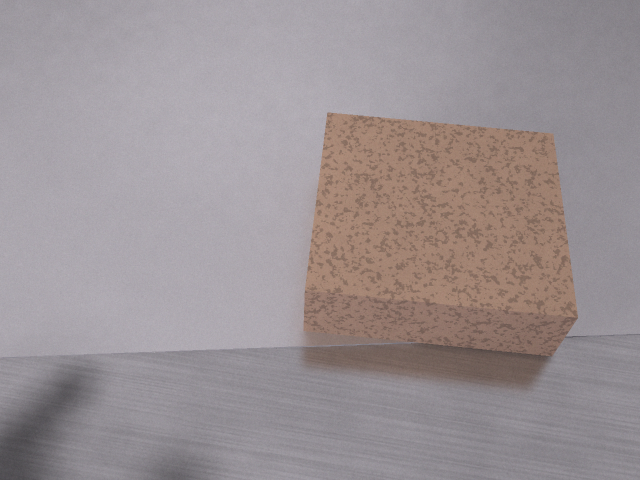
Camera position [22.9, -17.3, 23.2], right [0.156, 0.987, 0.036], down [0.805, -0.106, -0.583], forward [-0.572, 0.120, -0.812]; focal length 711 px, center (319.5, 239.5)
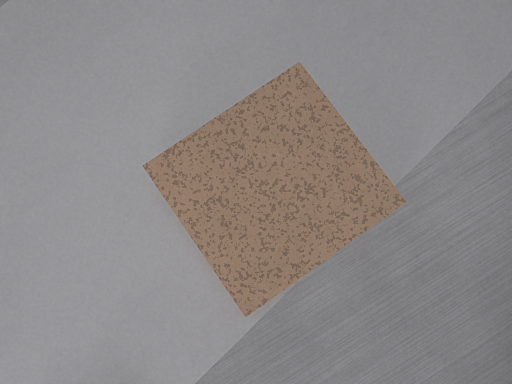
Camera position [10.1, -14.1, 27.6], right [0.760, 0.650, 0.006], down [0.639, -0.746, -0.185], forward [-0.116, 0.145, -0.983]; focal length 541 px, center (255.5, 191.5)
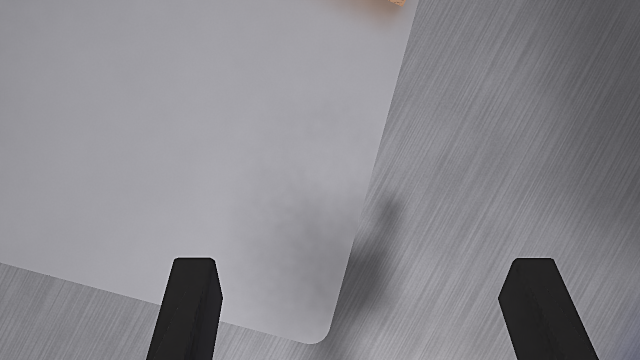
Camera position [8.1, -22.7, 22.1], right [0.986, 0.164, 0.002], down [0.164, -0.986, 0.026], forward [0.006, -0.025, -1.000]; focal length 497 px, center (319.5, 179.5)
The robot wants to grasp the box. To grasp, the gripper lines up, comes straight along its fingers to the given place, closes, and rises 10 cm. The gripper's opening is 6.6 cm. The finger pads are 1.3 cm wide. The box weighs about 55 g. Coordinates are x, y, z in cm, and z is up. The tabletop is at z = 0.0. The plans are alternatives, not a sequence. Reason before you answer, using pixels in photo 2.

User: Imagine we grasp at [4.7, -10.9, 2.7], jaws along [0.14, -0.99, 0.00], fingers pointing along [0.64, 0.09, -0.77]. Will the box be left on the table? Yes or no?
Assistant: Open fingertips: [170, 223] and [248, 108]
Their height above the table: 2.7 cm
Way in: a finger hits the box at [240, 101].
Answer: Yes

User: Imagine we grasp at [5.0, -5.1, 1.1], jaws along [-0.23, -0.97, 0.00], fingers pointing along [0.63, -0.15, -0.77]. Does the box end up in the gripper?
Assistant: Open fingertips: [238, 129] and [340, 57]
Their height above the table: 1.1 cm
Way in: a finger hits the box at [214, 117].
Answer: No
